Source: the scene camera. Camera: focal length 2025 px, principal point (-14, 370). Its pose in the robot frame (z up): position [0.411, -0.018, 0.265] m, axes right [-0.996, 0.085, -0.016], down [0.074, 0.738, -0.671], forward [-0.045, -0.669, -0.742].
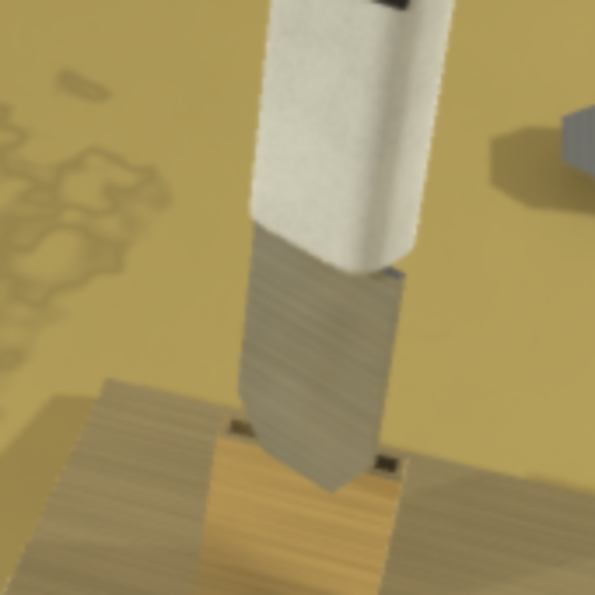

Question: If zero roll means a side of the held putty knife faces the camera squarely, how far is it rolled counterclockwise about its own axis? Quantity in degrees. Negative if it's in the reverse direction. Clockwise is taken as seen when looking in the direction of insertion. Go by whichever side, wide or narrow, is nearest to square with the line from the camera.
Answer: -35
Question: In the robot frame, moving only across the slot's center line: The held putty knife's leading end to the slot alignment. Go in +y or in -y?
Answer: -y
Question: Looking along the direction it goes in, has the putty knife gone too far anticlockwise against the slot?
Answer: No
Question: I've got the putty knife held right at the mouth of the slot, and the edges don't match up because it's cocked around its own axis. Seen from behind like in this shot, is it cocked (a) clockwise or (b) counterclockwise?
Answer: a
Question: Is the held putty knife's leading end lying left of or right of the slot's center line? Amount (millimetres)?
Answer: left, 1.3 mm
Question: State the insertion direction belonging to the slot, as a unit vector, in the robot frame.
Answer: [0.07, 0.15, -0.99]
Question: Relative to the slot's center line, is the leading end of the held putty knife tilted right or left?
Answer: right
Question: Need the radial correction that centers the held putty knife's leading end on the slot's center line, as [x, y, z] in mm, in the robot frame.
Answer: [-3.9, -7.4, -1.4]
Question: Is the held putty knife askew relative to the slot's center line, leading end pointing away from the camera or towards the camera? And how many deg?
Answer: 0°
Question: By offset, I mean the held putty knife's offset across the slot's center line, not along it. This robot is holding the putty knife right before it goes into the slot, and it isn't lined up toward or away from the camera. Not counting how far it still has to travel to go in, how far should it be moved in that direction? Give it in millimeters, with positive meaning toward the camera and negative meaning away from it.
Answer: -8.4 mm
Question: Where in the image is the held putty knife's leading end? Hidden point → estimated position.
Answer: (298, 470)
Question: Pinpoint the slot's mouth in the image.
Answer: (312, 445)
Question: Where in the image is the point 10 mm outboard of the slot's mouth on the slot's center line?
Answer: (322, 392)
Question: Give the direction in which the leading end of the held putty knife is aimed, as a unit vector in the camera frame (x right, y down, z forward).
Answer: [0.00, 0.79, 0.61]
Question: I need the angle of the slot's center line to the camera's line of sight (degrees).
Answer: 50°
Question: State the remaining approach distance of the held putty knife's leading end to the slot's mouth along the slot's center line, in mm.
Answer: 2.0 mm
